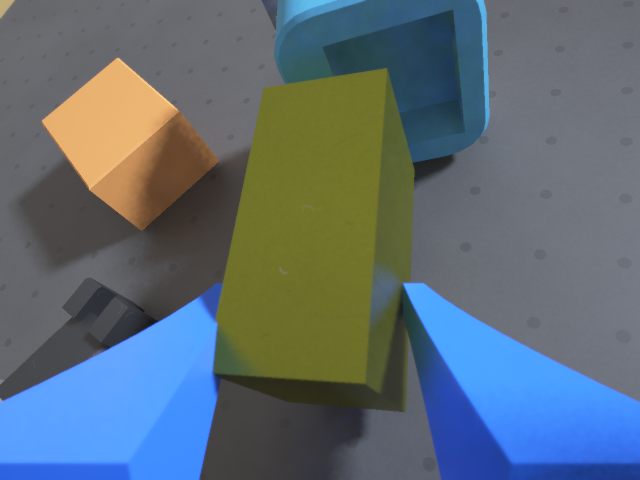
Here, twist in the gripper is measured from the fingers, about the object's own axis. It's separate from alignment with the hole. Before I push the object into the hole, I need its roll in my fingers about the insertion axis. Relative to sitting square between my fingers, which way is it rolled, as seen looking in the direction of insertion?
Counterclockwise

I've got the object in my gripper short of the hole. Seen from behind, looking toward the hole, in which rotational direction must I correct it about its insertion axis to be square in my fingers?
Clockwise

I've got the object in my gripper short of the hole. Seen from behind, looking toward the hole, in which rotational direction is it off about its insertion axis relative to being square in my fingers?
Counter-clockwise

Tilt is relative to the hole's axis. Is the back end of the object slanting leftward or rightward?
It slants leftward.

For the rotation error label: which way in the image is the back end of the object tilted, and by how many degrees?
Left, 7°

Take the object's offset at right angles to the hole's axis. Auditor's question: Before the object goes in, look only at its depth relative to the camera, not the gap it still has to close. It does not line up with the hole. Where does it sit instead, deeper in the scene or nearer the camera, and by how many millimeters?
Deeper in the scene, 1.7 mm

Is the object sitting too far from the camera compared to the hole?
Yes

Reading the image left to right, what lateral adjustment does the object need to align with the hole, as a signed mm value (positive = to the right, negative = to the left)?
+12.6 mm

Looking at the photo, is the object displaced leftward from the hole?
Yes

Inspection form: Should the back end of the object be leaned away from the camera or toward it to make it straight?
The back end should be leaned 5° toward the camera.

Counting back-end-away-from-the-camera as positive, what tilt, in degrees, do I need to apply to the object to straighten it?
-5 degrees
